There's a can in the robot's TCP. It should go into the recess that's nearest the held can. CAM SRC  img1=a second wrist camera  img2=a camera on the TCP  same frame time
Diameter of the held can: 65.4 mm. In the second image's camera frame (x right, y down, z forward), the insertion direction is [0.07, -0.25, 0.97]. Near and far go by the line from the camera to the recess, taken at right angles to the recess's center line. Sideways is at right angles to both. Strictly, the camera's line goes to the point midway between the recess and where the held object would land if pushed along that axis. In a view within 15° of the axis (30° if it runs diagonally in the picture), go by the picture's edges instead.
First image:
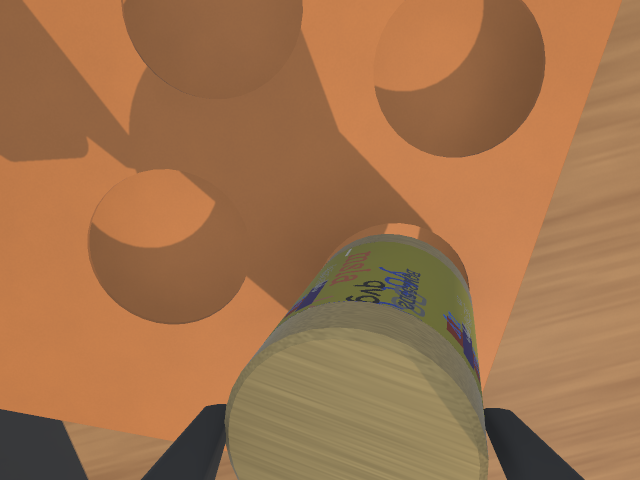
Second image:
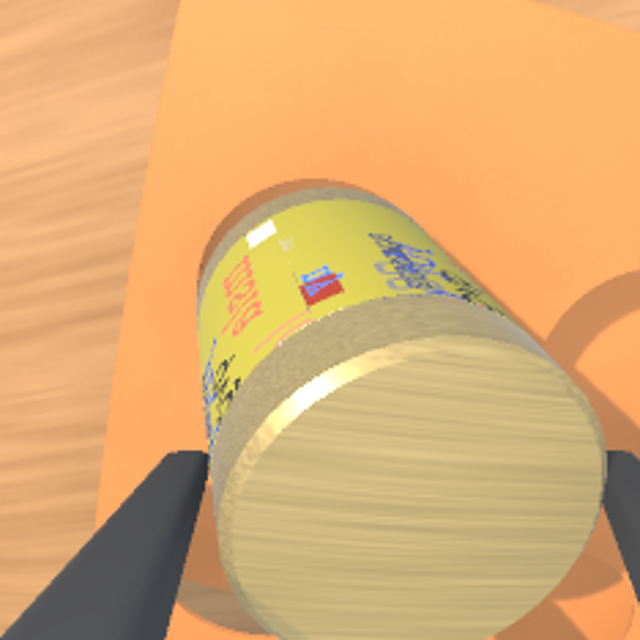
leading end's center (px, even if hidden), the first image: (390, 309)
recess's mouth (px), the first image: (392, 298)
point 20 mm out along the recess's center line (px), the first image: (400, 317)
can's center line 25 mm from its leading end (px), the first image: (383, 334)
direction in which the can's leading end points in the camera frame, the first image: [0.24, -0.25, 0.94]
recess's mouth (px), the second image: (317, 299)
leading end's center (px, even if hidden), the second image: (322, 308)
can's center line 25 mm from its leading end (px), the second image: (341, 348)
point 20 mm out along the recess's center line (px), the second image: (309, 329)
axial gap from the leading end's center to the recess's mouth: 0.92 cm
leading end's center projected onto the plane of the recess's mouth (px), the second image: (326, 295)
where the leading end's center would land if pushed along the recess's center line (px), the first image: (387, 301)
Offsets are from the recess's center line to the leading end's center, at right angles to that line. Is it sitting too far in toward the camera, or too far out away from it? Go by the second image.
Too far in toward the camera
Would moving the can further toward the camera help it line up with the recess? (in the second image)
No
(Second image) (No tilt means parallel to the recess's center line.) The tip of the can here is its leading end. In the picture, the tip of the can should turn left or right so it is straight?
right
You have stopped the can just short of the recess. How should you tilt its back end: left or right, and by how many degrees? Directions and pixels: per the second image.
Left, 15°
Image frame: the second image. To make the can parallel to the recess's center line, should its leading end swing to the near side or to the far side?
near side
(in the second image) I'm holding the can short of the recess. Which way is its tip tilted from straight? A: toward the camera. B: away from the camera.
B
